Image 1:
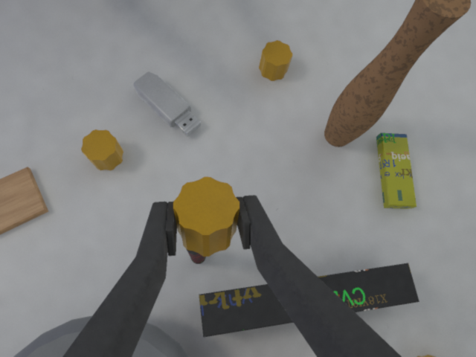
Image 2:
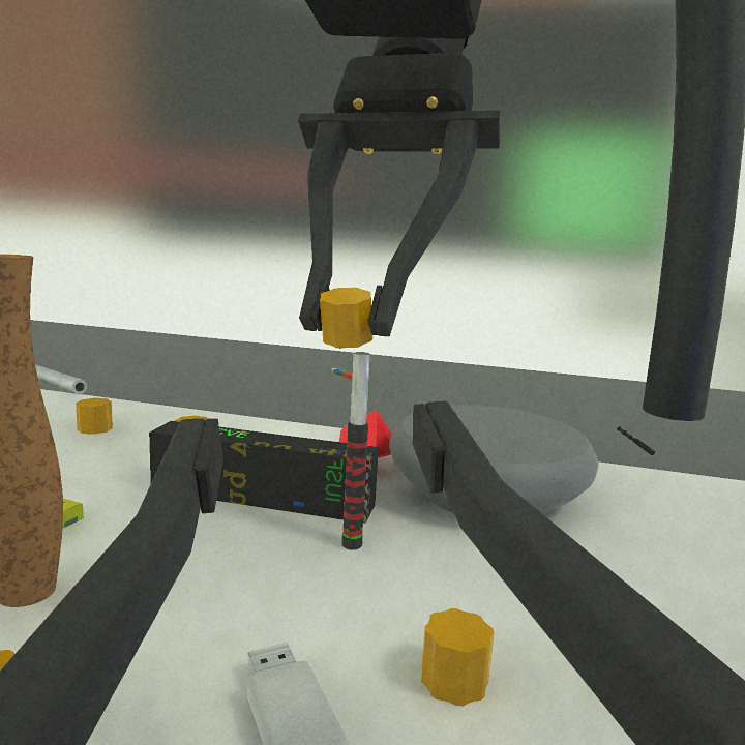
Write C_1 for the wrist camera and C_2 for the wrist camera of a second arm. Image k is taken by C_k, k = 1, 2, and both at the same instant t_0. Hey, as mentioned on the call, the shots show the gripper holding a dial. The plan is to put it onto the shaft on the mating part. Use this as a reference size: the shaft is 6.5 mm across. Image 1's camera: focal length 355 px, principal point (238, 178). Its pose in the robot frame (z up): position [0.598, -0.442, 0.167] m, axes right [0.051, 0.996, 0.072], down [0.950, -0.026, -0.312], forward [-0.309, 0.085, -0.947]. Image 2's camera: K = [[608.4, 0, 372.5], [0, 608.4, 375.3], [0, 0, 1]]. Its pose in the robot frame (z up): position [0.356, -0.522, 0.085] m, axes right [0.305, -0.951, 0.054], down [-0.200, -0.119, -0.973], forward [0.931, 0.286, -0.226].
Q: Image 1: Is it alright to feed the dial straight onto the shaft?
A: Not yet. Swing the dial's top 15 degrees down in the image, pivoting on its lower end. Shift the dial 5.9 mm left. Then slide it straight on.

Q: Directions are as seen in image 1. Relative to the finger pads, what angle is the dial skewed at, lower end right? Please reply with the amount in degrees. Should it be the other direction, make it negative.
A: 0
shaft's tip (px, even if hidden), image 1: (190, 232)
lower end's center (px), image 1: (207, 228)
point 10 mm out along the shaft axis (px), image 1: (189, 227)
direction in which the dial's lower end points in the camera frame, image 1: [-0.06, 0.54, 0.84]
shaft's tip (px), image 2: (361, 353)
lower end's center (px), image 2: (348, 338)
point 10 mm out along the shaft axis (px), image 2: (363, 327)
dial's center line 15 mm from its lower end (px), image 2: (346, 301)
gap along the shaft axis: 5.3 mm
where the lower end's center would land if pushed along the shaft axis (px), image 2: (347, 351)
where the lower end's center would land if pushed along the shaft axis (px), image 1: (207, 231)

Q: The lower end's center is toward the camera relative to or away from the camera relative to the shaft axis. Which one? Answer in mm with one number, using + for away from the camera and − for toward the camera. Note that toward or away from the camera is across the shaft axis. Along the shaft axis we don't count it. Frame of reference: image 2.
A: +1.7

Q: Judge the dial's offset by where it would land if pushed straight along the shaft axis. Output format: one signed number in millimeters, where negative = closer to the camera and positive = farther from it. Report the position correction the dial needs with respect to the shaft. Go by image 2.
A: -1.7
